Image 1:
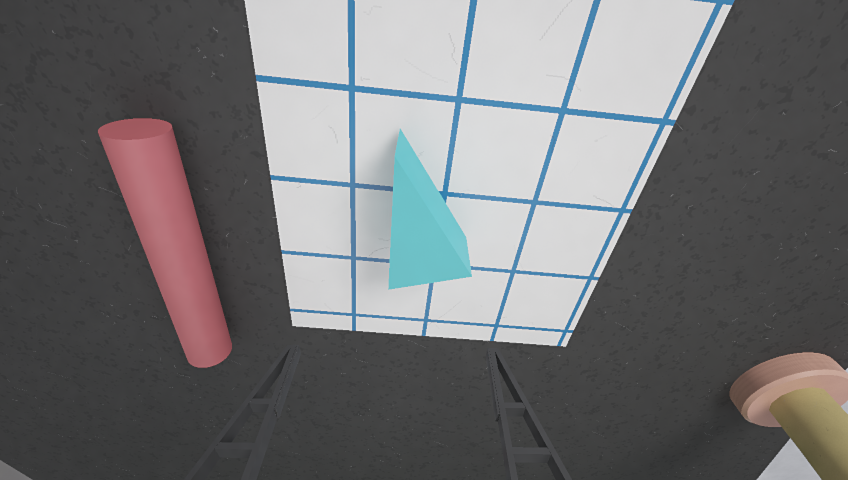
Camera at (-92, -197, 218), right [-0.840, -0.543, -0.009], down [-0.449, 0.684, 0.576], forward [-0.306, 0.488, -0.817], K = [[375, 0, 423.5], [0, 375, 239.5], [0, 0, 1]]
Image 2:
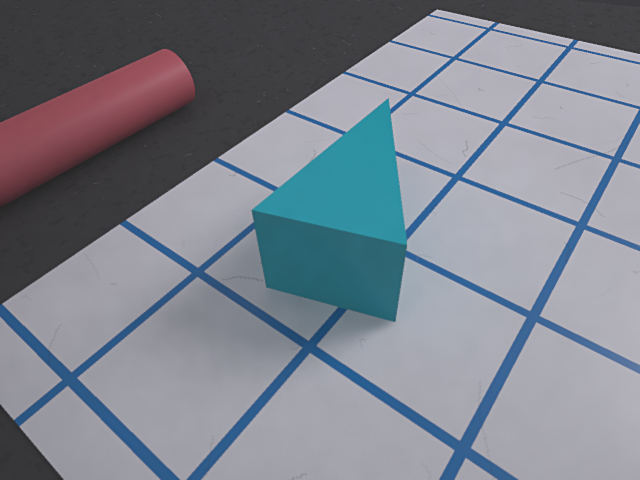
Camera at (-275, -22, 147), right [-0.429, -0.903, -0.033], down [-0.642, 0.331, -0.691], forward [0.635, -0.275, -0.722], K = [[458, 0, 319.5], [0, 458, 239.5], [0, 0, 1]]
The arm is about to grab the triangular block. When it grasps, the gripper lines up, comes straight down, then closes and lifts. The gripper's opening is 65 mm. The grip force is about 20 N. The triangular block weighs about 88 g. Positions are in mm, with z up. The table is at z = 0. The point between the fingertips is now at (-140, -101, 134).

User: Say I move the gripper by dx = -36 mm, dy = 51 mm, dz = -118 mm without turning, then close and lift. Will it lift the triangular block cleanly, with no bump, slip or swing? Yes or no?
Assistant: No

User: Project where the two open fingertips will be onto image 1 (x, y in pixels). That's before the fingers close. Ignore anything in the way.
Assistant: (367, 269) and (460, 271)
